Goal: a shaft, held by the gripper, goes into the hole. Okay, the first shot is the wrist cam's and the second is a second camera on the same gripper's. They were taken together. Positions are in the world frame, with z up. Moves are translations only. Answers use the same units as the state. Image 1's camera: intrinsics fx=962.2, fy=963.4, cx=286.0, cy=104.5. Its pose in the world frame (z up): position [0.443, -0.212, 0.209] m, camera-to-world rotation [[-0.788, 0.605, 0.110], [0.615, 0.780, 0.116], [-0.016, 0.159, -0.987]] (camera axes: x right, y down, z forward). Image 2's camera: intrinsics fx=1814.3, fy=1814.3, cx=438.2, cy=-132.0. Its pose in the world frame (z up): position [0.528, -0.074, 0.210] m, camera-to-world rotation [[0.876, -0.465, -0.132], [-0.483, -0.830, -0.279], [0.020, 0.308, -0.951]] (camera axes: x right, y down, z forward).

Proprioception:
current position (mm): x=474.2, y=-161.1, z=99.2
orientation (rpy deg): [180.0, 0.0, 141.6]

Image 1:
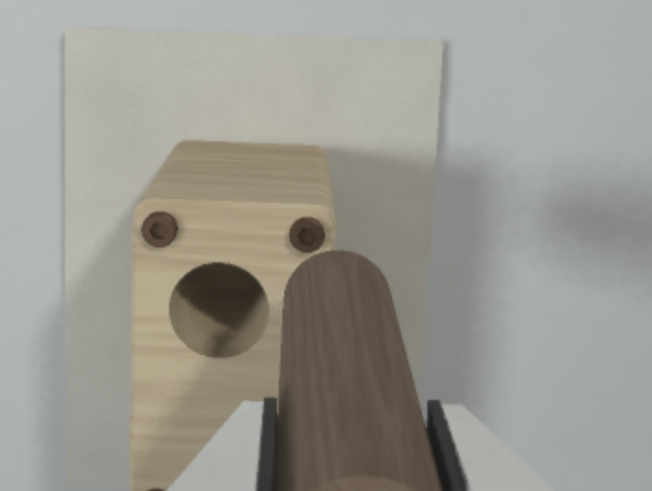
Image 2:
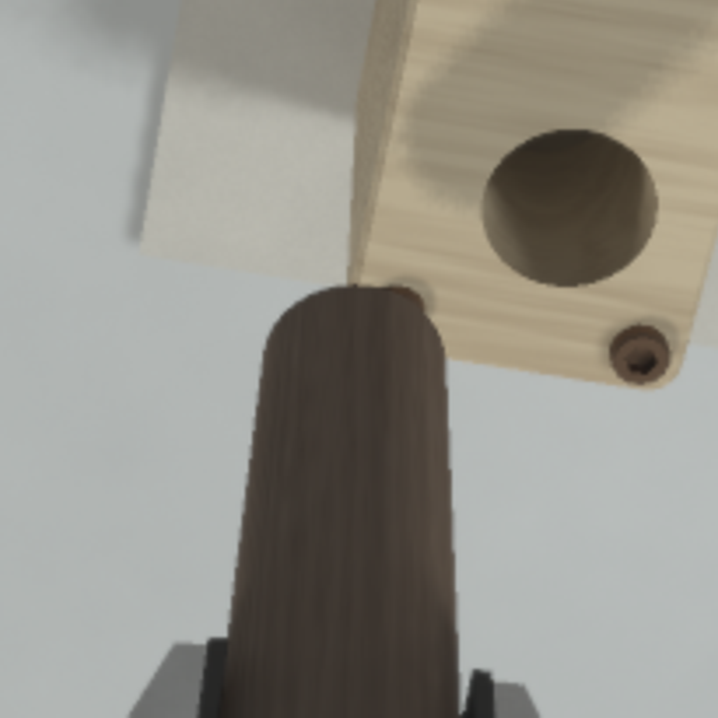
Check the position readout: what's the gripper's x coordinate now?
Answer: 474.2 mm

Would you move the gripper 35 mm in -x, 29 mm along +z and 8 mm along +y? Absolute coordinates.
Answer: x=439.2, y=-153.1, z=128.2

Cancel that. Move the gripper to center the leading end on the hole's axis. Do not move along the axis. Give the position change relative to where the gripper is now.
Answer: x=23.2, y=-5.9, z=0.0

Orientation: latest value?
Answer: [180.0, 0.0, 141.6]
